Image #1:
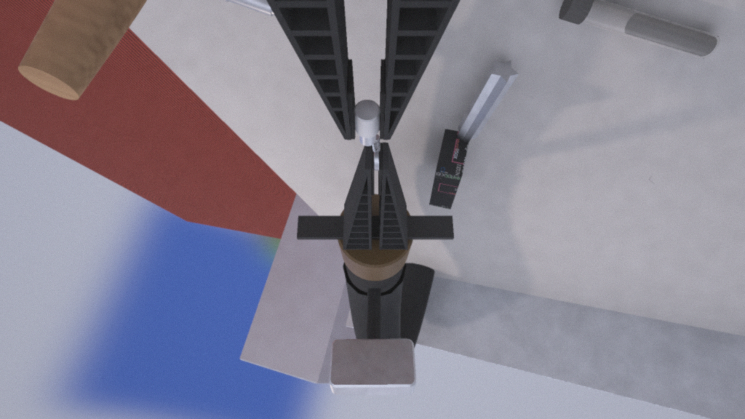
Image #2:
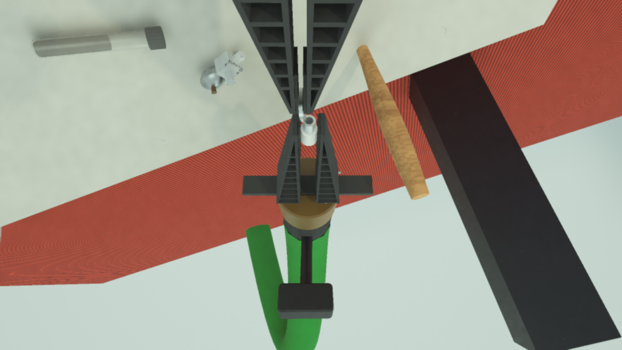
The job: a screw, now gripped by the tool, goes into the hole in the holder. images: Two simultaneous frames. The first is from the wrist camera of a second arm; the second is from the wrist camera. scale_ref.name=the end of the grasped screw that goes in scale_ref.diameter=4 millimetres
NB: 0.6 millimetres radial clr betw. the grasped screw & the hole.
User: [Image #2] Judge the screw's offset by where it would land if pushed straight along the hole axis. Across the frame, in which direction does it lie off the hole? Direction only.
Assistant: left

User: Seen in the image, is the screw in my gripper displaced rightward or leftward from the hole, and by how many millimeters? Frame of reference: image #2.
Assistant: Leftward, 3.8 mm
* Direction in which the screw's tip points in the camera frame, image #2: [0.02, 0.35, 0.94]
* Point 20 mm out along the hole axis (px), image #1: (368, 157)
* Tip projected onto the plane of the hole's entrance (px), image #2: (302, 119)
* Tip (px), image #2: (302, 119)
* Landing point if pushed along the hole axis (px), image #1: (375, 136)
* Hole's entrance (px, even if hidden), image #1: (367, 138)
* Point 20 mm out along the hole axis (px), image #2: (309, 102)

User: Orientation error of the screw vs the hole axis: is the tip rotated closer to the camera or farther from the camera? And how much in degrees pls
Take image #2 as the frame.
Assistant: 0 degrees
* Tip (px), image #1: (375, 137)
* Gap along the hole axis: 0.2 mm

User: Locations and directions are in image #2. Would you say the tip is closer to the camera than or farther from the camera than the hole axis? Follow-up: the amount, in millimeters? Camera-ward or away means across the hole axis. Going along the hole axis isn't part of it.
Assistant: Farther, 0.9 mm
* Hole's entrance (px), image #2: (309, 120)
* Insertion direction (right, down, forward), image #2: [-0.01, 0.35, 0.93]
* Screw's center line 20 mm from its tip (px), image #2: (301, 100)
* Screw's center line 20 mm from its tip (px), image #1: (376, 156)

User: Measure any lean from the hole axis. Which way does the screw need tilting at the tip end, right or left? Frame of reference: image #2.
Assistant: Left

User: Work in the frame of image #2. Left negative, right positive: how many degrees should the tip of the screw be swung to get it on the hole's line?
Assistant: -2°
